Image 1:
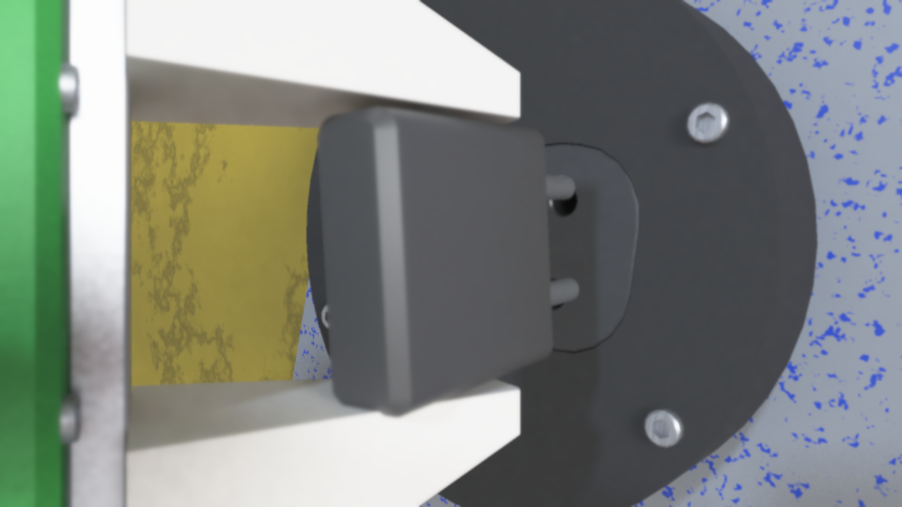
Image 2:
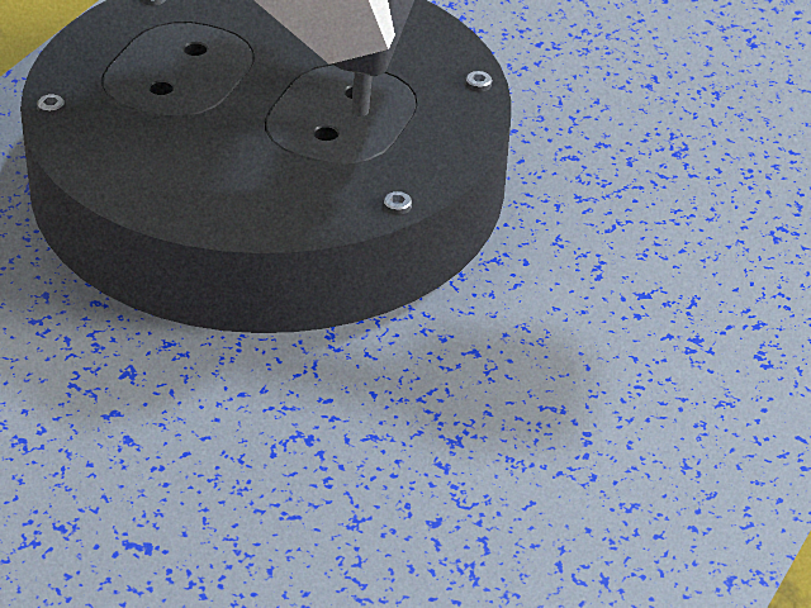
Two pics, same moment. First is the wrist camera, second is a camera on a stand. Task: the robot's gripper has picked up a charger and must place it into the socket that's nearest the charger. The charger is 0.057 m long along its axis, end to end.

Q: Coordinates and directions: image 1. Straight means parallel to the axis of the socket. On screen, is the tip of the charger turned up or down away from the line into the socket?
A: up
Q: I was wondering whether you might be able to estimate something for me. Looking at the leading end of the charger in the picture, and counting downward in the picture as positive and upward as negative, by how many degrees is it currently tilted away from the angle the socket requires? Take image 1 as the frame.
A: -2°
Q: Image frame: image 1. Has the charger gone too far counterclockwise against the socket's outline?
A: Yes
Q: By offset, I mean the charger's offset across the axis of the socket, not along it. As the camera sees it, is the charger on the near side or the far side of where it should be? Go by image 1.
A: the near side
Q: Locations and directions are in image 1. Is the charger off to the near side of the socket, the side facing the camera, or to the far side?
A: near
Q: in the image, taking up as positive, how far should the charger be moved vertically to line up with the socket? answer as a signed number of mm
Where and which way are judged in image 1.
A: -1.7 mm
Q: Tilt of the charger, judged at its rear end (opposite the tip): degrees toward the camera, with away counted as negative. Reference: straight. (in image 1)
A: 3°
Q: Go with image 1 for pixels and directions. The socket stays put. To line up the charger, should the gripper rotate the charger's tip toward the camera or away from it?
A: Rotate the tip 3° toward the camera.
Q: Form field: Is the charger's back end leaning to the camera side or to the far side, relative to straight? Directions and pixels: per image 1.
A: The back end leans 3° to the camera side.
